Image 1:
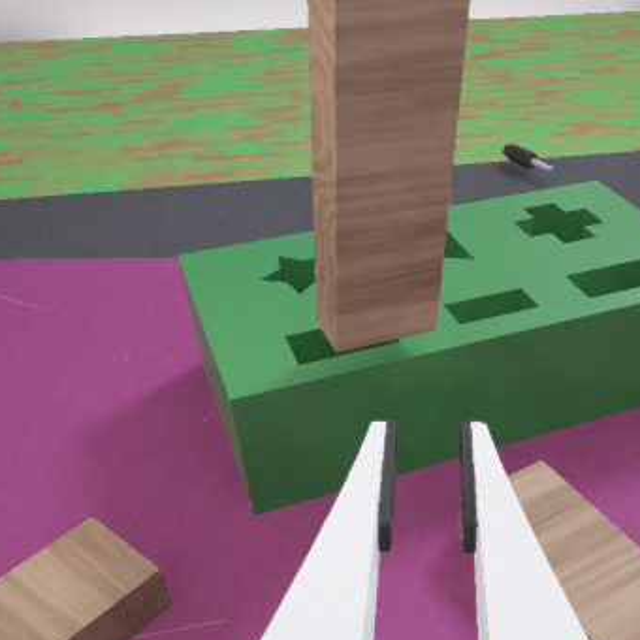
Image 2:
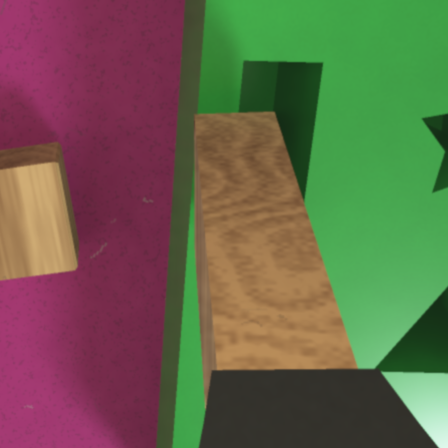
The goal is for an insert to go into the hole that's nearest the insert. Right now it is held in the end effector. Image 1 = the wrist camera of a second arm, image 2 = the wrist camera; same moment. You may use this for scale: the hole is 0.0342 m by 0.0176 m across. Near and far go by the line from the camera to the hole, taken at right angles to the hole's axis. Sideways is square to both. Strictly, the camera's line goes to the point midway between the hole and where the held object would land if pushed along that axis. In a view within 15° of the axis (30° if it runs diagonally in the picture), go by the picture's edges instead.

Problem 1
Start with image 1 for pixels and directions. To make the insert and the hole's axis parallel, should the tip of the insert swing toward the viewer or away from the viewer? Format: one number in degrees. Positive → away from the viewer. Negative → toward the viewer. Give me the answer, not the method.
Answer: -2

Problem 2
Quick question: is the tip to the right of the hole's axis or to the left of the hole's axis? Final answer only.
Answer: Right

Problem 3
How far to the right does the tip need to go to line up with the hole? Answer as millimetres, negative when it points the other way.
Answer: -11

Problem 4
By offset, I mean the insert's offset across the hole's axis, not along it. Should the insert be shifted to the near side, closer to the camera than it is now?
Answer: No

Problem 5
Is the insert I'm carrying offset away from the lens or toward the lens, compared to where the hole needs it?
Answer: It's offset toward the lens.

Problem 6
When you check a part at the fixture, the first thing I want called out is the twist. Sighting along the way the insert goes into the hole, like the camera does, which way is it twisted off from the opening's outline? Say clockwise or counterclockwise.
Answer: counterclockwise

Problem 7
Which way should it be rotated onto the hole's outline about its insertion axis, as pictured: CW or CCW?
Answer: CW
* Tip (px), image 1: [376, 327]
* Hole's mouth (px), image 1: [342, 339]
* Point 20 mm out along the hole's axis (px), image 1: [337, 284]
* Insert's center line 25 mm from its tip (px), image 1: [379, 256]
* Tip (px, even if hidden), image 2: [232, 182]
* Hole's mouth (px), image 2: [274, 135]
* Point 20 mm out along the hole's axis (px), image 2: [291, 165]
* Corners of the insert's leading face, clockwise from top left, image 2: [197, 116], [270, 114], [264, 244], [198, 245]
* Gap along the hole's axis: 8 mm
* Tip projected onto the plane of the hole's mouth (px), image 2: [228, 170]
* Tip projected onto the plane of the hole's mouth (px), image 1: [377, 349]

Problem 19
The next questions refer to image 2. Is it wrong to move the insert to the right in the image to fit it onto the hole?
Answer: No

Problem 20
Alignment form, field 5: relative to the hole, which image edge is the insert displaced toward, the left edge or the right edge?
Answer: Left edge
